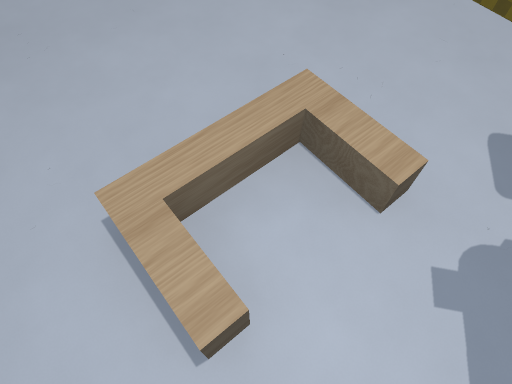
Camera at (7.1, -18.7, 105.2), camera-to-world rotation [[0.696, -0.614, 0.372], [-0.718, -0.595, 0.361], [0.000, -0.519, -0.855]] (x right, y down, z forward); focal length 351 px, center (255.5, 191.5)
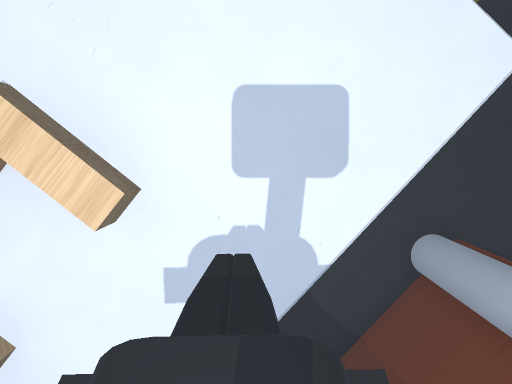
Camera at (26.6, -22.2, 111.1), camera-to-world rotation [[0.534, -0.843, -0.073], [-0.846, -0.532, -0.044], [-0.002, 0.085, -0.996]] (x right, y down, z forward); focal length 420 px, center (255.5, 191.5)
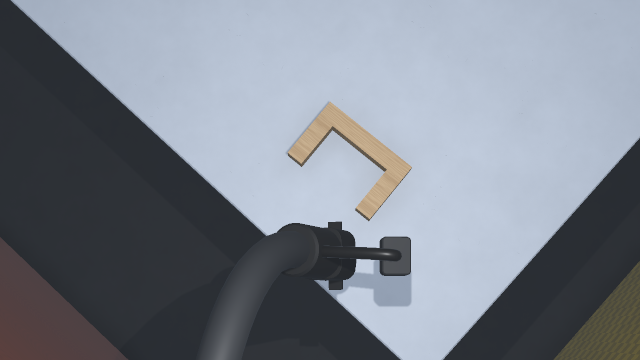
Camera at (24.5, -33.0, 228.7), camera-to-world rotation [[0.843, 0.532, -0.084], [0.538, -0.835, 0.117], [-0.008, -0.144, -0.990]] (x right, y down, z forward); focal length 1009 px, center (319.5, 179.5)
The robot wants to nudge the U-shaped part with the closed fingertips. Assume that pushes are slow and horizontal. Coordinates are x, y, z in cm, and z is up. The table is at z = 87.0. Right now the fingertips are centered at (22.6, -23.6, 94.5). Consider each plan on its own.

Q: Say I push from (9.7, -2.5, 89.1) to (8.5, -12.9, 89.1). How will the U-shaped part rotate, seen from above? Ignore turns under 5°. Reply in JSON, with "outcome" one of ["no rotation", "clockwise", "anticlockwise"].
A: {"outcome": "anticlockwise"}

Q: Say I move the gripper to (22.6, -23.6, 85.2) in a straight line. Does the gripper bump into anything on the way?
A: Yes

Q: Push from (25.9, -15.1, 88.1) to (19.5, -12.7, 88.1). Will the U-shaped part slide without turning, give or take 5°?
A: Yes

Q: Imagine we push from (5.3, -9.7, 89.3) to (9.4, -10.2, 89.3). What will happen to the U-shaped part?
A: It slides along with almost no turn.

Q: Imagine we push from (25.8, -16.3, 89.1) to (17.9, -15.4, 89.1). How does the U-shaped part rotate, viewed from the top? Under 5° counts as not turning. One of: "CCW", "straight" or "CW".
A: CW

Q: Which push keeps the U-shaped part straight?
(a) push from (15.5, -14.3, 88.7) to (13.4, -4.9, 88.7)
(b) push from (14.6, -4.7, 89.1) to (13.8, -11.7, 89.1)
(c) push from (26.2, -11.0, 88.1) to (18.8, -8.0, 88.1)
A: (a)

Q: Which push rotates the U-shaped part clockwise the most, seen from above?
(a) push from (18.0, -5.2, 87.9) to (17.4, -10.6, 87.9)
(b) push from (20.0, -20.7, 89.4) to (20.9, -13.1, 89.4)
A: (a)

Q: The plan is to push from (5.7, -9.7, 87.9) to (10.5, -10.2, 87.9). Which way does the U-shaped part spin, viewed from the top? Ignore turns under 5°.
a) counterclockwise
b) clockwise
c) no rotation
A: c

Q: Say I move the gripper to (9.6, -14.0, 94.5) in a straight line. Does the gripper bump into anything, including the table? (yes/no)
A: no

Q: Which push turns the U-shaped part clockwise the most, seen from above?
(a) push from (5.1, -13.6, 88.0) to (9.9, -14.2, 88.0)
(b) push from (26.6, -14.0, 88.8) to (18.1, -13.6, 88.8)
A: (b)

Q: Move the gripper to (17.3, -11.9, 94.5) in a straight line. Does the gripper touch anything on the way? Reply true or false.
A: false

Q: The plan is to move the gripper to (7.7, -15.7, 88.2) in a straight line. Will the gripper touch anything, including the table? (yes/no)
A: yes
